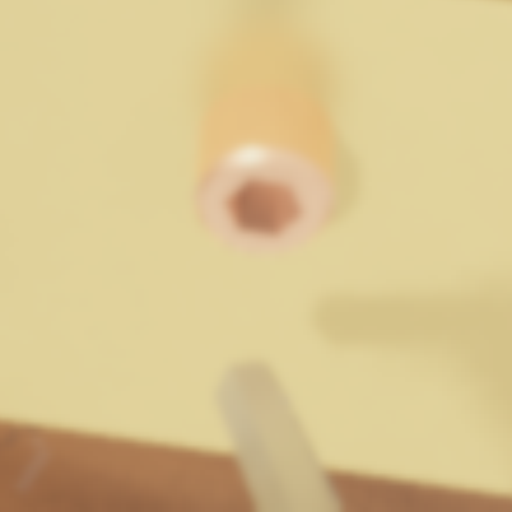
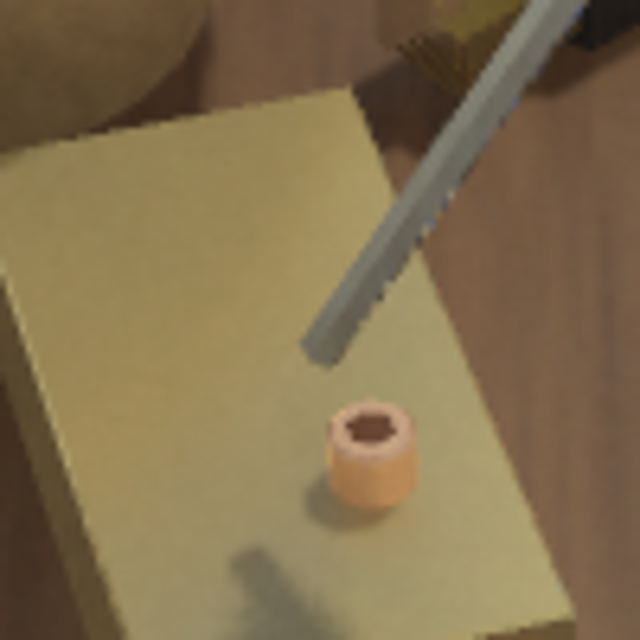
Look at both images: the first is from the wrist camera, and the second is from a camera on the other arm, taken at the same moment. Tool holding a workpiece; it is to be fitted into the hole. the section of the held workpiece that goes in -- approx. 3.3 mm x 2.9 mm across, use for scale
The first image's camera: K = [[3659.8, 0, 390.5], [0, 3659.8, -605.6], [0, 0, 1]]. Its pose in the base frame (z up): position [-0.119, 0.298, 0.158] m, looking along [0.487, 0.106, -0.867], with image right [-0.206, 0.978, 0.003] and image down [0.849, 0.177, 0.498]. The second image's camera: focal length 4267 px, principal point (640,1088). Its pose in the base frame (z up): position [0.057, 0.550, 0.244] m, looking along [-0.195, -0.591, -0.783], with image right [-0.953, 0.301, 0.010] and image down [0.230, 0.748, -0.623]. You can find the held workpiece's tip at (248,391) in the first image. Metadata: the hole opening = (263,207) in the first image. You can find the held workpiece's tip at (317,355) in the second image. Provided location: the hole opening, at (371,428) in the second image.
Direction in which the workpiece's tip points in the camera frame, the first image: [-0.14, 0.04, 0.99]
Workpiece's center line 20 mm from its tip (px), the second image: (458,149)
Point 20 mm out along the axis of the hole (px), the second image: (360,219)
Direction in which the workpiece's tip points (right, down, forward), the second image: [-0.54, 0.63, 0.56]
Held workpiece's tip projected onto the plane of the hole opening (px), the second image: (322,440)
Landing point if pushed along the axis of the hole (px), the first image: (253,265)
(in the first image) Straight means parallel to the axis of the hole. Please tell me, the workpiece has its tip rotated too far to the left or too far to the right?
Too far to the left.
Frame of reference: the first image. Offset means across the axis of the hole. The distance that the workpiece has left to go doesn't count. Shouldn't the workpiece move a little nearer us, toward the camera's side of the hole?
Yes
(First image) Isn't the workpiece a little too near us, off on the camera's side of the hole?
No
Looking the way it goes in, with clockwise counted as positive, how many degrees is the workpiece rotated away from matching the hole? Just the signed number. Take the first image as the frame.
-12.3
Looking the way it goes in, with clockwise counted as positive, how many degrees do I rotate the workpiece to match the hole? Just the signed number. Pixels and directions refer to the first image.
+12.3
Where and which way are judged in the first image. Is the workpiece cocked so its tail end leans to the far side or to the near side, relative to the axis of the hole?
Near side
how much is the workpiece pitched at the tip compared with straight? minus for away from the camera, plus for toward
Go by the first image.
-32.8°
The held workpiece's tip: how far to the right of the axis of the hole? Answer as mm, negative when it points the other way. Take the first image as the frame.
-0.4
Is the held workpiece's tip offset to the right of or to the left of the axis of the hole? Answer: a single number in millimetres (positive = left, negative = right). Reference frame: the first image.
0.4
